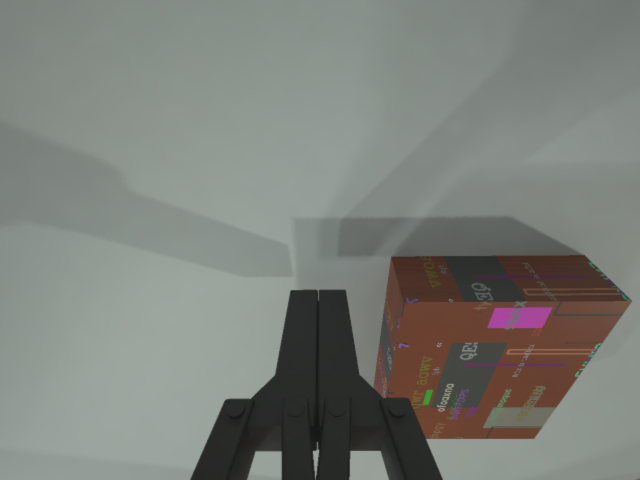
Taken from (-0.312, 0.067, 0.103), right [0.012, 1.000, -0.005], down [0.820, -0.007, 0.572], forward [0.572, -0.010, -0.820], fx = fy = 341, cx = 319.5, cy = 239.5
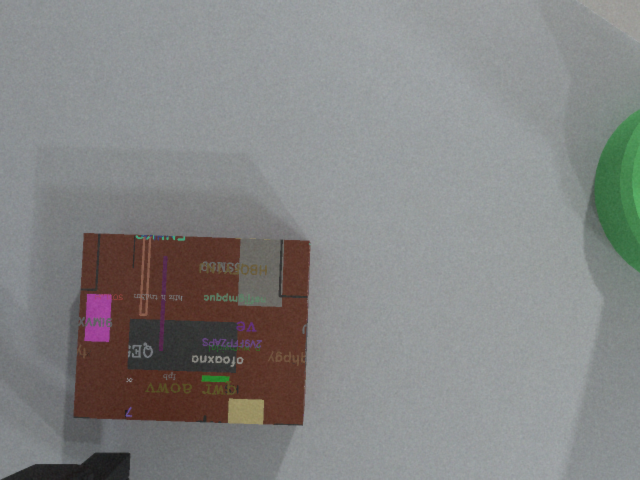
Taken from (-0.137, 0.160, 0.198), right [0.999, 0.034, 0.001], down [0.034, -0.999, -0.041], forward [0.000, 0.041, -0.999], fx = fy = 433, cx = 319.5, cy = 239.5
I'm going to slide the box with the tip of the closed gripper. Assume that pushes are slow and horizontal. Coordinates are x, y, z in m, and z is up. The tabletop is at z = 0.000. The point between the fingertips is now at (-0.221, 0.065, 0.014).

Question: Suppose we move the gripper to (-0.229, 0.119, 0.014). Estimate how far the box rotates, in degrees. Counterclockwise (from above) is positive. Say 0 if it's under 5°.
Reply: -28

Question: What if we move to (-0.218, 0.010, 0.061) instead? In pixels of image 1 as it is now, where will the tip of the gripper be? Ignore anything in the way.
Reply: (103, 446)

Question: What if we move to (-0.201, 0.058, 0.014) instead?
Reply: (301, 338)
